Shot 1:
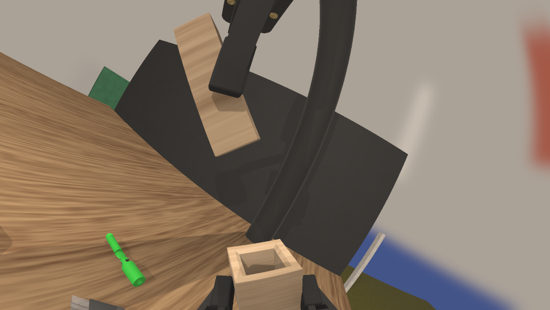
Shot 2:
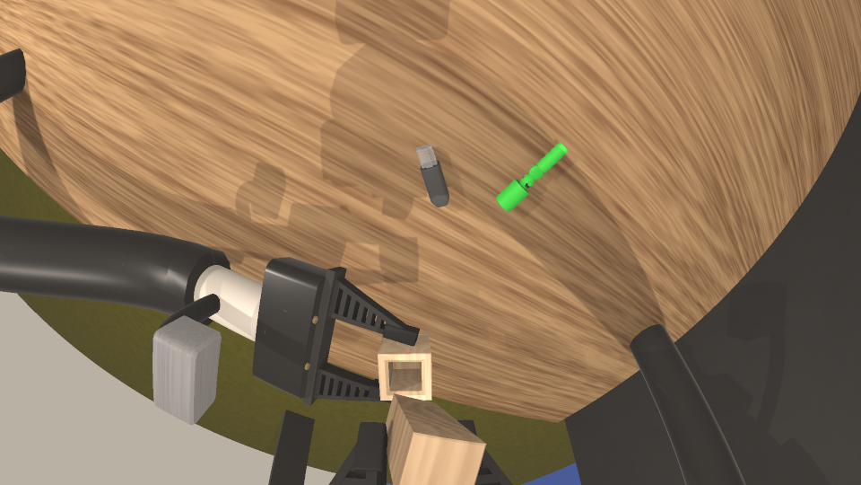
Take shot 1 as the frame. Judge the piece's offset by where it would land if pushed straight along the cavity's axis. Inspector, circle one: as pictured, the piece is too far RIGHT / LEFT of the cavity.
Left
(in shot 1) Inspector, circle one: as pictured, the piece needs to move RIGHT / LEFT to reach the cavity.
Right
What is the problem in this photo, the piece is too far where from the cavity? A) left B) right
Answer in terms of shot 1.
A
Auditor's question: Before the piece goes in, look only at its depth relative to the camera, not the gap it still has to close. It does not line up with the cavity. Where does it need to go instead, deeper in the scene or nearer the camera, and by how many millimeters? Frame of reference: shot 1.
Nearer the camera, 2 mm
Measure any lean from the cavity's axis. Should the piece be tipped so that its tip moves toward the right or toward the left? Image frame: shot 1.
Its tip should move toward the left.
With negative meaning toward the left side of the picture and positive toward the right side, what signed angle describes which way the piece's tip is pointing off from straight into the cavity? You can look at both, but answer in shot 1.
+20°
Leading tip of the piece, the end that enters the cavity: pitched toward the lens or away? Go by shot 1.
Toward the lens
